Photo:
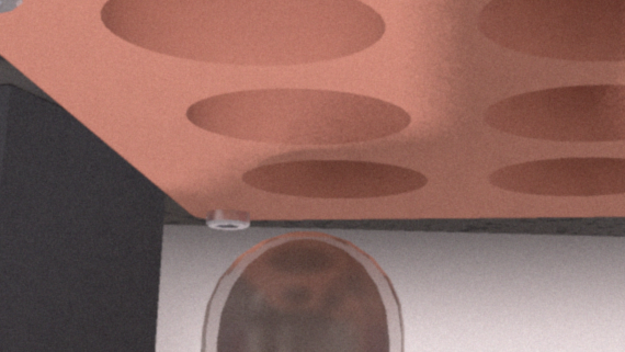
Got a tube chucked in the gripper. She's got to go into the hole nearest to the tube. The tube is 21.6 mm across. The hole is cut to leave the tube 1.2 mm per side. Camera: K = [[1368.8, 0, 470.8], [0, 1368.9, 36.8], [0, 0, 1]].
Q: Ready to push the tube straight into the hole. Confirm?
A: No. Shift the tube 1.1 mm left and 6.7 mm closer to the camera. Then guide it straight in.

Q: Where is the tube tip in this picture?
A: (306, 234)

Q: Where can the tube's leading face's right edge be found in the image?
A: (325, 234)

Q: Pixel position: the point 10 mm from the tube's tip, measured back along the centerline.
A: (304, 327)

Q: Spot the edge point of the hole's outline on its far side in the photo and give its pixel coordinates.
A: (298, 144)

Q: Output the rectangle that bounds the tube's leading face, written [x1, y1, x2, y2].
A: [286, 231, 325, 236]

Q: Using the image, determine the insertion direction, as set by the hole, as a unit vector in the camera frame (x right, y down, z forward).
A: [0.00, -0.95, 0.31]

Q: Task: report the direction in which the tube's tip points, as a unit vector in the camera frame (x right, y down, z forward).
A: [-0.01, -0.96, 0.28]

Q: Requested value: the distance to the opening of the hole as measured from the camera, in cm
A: 14.8 cm

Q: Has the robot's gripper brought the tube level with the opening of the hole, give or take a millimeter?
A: No

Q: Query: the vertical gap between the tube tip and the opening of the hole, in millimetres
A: 11.3

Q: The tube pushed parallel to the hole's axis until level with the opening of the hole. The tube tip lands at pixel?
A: (309, 133)
